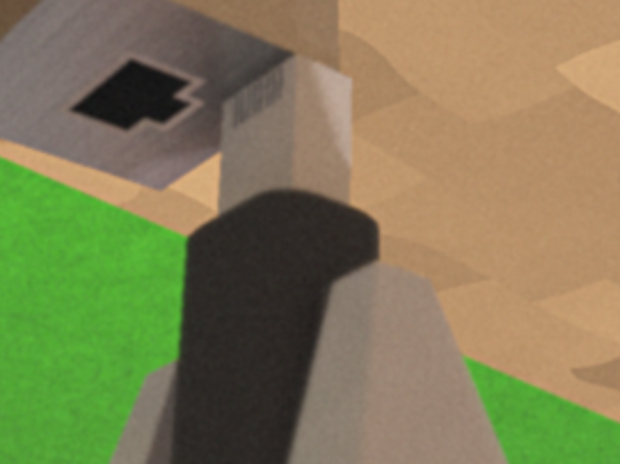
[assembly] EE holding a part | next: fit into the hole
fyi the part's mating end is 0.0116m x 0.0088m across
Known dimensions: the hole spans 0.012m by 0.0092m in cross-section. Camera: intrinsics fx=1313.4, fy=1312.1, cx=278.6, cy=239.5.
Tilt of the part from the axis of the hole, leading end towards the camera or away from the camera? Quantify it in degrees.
0.5° towards

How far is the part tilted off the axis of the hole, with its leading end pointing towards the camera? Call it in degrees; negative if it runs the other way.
0.5

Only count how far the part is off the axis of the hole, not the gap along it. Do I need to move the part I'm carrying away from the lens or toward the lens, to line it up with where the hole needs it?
I need to move it away from the lens.

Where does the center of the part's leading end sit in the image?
(286, 88)

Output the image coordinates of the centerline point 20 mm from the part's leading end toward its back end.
(279, 280)

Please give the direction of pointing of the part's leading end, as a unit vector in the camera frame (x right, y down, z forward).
[0.03, -0.91, 0.42]

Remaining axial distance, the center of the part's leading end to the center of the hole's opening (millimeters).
0.4 mm

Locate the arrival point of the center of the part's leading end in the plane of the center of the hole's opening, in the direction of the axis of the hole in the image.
(286, 85)

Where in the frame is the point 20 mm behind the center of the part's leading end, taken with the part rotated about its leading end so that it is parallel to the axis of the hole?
(287, 280)
